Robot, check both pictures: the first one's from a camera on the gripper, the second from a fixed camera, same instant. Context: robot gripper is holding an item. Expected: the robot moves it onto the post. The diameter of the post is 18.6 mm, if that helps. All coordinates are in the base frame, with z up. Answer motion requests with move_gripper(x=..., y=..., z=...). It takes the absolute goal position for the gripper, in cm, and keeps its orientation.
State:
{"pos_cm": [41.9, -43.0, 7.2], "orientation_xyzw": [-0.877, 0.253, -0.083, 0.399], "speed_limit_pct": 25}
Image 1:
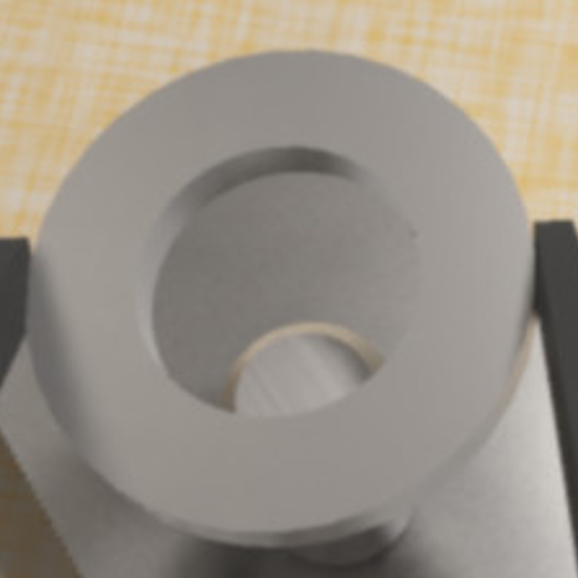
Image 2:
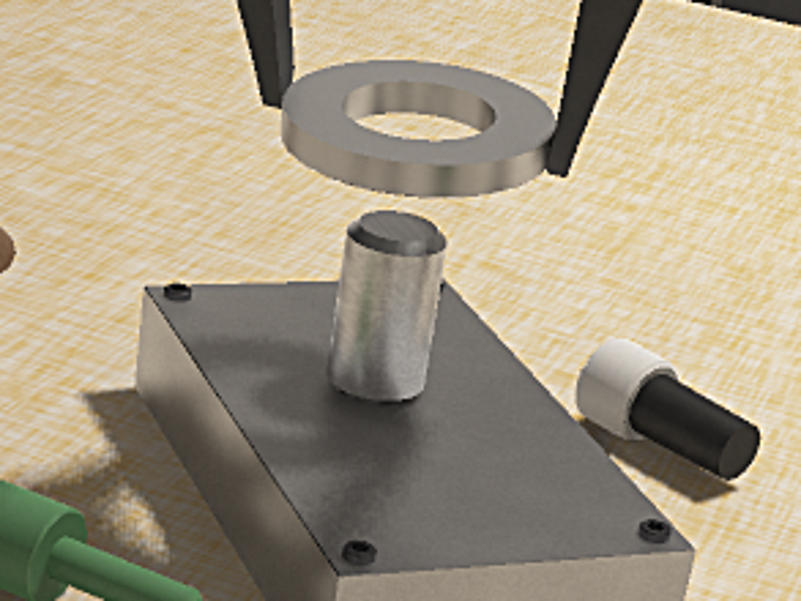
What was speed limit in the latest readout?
25%
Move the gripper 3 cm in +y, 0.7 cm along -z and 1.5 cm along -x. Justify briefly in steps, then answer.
Now at [41.9, -43.0, 7.2]
Move by [-1.5, 3.0, -0.7]
x: 41.9 - 1.5 = 40.4
y: -43.0 + 3.0 = -40.0
z: 7.2 - 0.7 = 6.5
So: move_gripper(x=40.4, y=-40.0, z=6.5)
